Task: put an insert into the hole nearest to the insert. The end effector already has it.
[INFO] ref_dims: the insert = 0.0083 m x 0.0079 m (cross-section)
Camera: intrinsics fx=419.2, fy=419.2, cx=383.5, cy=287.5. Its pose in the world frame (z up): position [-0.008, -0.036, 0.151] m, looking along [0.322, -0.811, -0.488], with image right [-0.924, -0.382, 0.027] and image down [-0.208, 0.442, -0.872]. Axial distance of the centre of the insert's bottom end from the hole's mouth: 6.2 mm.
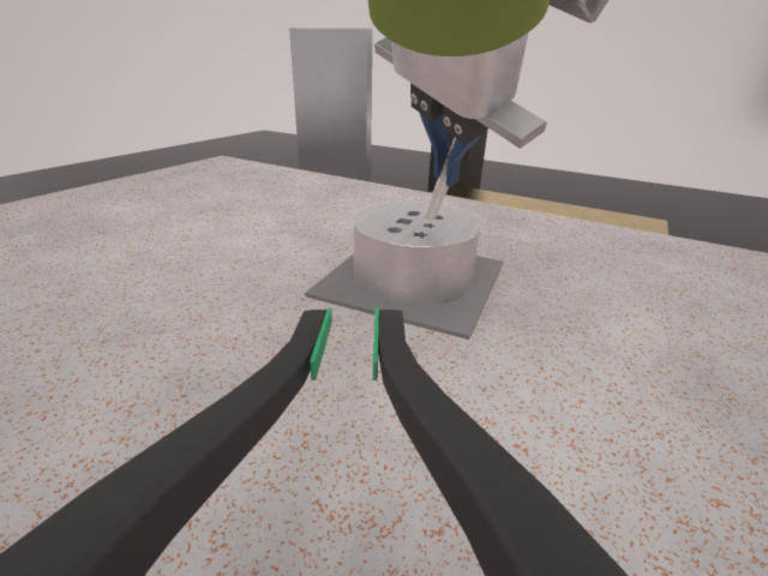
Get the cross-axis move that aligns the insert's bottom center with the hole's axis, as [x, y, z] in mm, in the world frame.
[0.2, -1.5, 0.0]

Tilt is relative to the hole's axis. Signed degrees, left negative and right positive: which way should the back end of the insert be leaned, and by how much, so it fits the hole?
-15°

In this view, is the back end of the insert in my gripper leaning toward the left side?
No

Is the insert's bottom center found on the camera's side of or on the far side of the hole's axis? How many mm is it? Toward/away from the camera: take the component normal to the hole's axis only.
Can't tell exactly from this view: probably between 5.0 mm to the camera's side and 6.0 mm to the far side. I'd look again from closer, or from another side.

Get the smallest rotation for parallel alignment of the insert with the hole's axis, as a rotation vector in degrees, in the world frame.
[9, 18, 0]

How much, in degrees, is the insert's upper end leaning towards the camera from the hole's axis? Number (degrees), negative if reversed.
14

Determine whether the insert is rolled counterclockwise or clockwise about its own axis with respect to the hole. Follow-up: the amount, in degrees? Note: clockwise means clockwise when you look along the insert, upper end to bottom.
Unclear from this view: somewhere between 22° clockwise and 25° counterclockwise. I'd look again from closer, or from another side.

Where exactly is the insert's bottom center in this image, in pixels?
(429, 217)

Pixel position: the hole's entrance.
(428, 225)

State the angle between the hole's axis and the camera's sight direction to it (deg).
70°

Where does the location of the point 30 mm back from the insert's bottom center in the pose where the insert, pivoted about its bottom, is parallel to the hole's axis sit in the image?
(432, 173)

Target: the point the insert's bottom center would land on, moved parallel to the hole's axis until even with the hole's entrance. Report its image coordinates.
(428, 226)

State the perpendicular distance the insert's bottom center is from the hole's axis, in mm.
1.5 mm
